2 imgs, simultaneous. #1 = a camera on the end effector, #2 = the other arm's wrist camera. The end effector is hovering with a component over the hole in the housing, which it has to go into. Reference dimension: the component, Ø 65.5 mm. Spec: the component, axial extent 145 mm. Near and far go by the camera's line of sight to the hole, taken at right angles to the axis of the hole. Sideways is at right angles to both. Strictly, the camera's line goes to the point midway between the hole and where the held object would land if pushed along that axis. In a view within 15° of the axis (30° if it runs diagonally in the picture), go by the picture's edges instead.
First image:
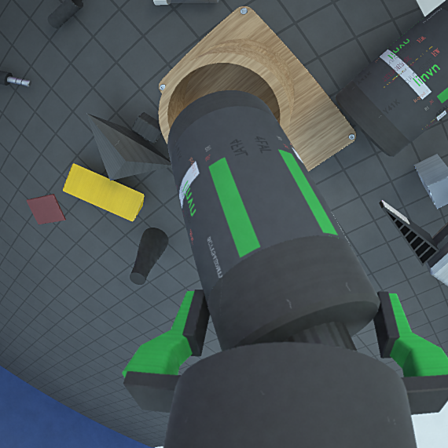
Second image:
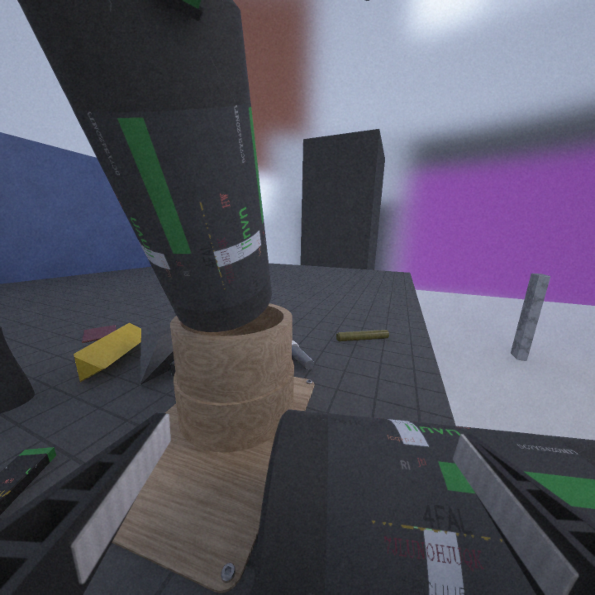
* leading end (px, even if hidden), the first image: [221, 135]
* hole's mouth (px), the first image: [222, 118]
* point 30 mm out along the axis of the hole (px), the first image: [212, 134]
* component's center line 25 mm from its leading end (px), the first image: [231, 161]
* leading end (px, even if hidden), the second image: [225, 297]
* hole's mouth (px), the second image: [234, 316]
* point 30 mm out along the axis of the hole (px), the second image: [232, 276]
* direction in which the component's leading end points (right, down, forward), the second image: [0.01, 0.74, 0.67]
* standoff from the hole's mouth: 15.3 mm
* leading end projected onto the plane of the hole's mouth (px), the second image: [226, 318]
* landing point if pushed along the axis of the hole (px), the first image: [225, 127]
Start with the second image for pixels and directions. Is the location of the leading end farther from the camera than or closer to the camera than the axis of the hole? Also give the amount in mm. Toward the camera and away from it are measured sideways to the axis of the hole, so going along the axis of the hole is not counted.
3.8 mm closer
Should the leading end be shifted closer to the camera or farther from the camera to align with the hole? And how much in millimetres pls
3.8 mm farther
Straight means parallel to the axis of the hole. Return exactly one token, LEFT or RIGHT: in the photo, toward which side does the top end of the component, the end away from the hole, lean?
LEFT
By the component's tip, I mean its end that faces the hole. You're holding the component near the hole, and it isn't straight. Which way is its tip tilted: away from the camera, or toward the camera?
away
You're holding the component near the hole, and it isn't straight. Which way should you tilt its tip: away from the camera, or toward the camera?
toward
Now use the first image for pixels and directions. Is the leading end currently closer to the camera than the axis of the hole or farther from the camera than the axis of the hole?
farther
